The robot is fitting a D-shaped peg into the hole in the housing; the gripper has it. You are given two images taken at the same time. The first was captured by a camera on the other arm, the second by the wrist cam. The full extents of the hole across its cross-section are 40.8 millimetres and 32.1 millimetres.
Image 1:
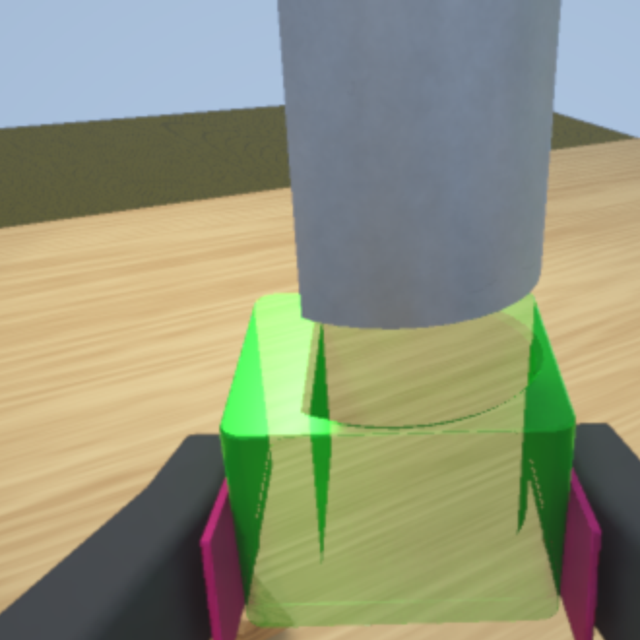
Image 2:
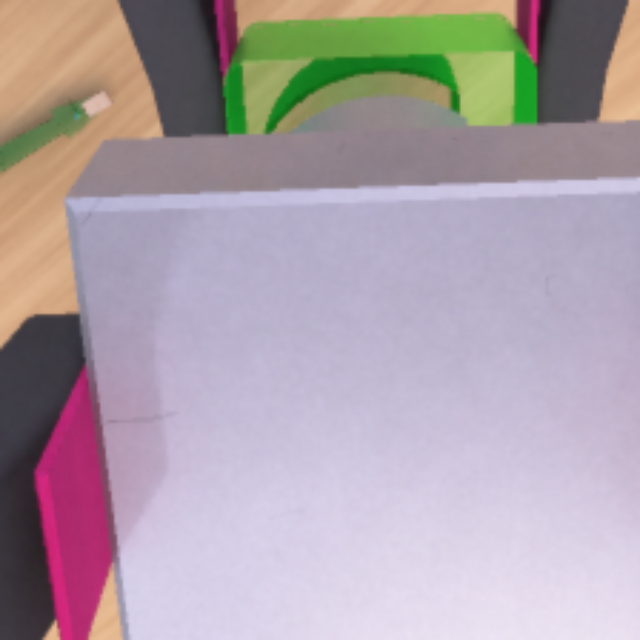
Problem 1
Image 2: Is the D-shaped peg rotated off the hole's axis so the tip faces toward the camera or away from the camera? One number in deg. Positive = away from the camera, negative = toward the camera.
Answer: 0

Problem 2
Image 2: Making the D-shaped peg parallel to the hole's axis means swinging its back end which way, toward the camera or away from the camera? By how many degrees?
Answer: 0 degrees

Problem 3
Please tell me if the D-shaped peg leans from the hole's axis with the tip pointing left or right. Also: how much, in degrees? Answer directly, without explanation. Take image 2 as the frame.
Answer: Right, 1 degree

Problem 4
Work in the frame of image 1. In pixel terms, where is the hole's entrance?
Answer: (395, 351)

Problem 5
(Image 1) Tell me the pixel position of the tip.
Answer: (393, 266)

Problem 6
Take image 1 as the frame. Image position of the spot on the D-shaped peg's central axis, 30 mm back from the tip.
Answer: (389, 31)

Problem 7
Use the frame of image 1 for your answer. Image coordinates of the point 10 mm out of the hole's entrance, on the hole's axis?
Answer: (393, 286)

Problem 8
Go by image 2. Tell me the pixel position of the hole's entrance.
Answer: (385, 207)

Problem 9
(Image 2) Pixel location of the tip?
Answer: (387, 235)

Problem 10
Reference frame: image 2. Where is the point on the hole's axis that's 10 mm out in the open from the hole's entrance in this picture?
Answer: (386, 228)

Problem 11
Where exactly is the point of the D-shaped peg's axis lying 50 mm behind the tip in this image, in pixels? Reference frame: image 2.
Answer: (392, 381)

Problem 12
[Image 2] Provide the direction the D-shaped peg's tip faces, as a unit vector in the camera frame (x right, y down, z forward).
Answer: [-0.01, -0.40, 0.92]

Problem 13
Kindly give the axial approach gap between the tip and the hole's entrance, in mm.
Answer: 13.0 mm

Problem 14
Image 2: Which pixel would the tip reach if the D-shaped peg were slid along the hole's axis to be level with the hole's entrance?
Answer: (385, 207)

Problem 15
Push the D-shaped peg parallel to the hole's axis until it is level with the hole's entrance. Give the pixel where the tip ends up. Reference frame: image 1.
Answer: (395, 351)

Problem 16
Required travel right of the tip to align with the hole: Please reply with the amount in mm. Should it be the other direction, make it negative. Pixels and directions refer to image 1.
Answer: 0.0
